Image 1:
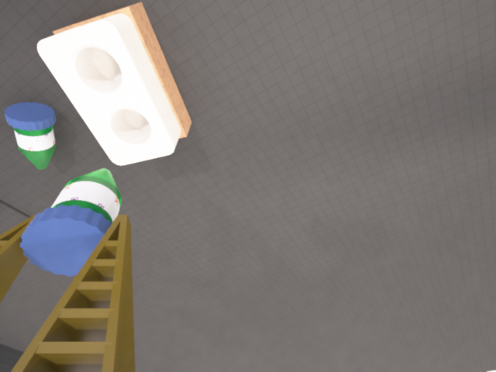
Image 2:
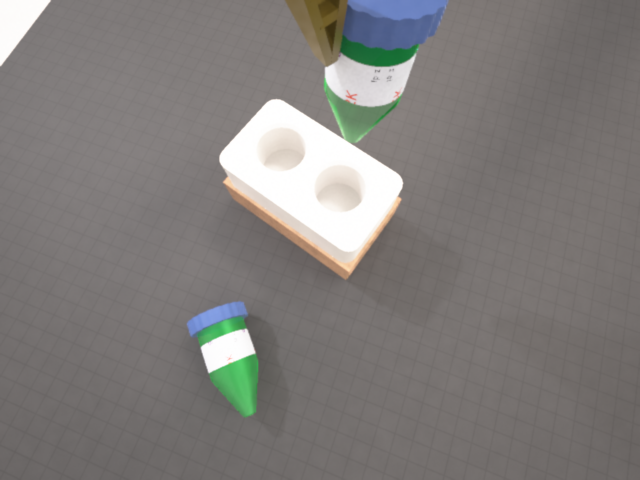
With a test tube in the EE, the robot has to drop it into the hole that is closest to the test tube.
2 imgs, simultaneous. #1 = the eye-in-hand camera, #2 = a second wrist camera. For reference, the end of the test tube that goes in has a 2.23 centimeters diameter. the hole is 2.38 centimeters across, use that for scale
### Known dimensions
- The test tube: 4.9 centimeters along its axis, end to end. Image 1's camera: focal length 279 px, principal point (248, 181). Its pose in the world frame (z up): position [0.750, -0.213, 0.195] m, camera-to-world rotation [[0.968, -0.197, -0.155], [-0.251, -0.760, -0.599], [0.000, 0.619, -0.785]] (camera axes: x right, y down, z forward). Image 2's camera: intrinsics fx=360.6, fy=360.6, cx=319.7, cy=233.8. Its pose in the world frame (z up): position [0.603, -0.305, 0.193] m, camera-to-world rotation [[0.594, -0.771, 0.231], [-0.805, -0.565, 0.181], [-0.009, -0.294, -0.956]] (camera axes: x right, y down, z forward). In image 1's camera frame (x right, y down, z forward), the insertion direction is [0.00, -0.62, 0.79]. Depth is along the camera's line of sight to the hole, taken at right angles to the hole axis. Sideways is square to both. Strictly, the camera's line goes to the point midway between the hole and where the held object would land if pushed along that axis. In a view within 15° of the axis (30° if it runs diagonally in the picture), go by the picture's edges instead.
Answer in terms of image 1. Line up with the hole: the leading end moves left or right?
left

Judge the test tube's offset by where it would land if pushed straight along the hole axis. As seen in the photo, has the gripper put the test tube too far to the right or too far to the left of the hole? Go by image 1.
It has put it too far to the right.

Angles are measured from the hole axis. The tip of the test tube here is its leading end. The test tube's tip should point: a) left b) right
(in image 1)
b

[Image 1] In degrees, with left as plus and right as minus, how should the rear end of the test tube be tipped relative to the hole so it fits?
+5°

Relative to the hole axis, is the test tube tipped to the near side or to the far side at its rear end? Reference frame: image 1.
near side

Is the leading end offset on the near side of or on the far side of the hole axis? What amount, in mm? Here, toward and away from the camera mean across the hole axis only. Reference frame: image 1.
0.8 mm to the far side
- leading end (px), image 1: (104, 173)
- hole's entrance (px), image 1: (130, 128)
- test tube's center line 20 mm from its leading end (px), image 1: (92, 198)
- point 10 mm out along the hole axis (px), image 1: (124, 137)
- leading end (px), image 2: (351, 136)
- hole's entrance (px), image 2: (340, 186)
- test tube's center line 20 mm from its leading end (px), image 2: (362, 88)
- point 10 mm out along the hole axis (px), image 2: (341, 176)
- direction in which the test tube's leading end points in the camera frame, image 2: [-0.08, 0.45, 0.89]
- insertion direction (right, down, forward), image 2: [0.01, 0.29, 0.96]
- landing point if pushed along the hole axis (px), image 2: (344, 188)
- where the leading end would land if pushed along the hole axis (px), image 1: (132, 131)
